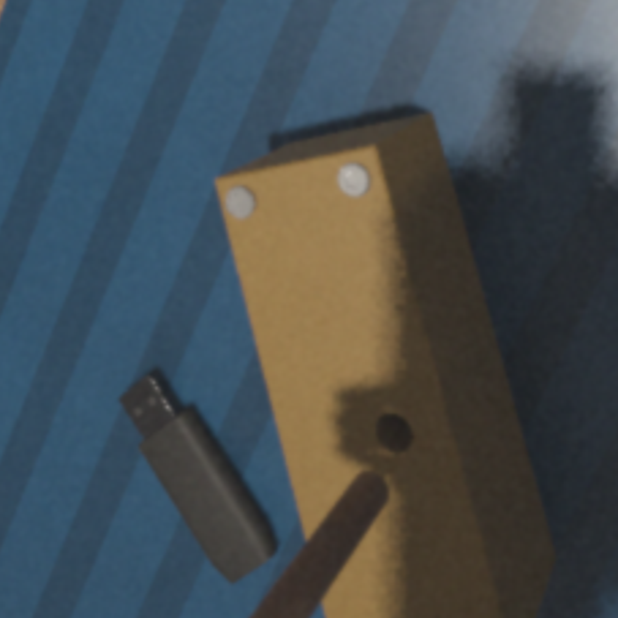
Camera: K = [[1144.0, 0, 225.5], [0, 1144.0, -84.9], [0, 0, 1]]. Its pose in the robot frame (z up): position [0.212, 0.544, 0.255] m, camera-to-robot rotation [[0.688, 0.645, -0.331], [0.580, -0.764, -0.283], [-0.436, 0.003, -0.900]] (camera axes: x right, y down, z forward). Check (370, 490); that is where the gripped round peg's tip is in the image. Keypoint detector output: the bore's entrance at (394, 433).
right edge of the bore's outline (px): (413, 437)
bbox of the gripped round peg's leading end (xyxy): [352, 470, 389, 509]
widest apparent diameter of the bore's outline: 43 px
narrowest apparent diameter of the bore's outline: 35 px
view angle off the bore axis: 30 degrees
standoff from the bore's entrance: 23 mm
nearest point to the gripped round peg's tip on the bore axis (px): (353, 487)
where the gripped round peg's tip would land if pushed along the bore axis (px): (409, 434)

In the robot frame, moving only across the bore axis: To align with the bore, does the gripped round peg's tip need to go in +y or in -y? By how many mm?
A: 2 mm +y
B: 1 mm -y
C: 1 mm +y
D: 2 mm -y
D

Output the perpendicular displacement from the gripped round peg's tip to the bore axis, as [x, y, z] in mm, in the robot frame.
[-2.2, -2.3, 0.0]

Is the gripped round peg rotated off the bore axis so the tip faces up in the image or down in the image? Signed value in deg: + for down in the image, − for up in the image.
0

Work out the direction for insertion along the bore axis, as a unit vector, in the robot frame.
[0.00, 0.00, -1.00]

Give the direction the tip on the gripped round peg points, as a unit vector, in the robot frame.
[0.00, 0.00, -1.00]
